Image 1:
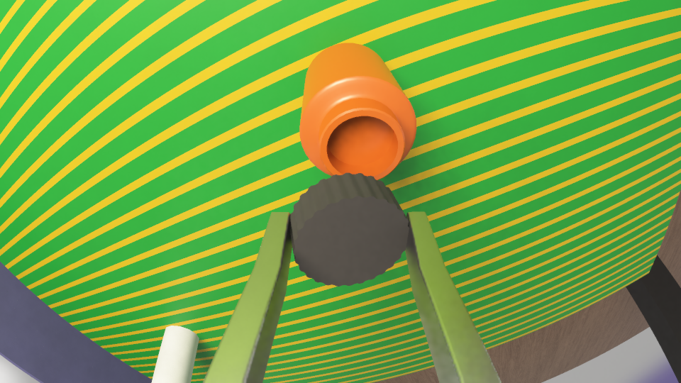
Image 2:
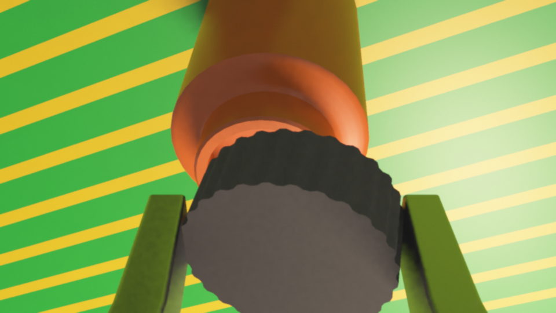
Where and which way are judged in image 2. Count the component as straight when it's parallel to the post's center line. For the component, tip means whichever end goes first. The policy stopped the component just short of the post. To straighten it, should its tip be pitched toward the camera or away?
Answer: Its tip should be pitched away from the camera.

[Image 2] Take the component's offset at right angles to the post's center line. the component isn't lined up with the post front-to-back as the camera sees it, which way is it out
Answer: forward, toward the camera

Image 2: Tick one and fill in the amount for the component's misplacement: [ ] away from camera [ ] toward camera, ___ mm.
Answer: Toward camera, 18.4 mm

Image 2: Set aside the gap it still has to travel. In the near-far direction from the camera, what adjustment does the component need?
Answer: Move it farther from the camera.

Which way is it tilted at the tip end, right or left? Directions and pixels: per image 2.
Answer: right

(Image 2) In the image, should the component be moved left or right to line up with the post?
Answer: Left

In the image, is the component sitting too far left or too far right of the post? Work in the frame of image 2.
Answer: Right
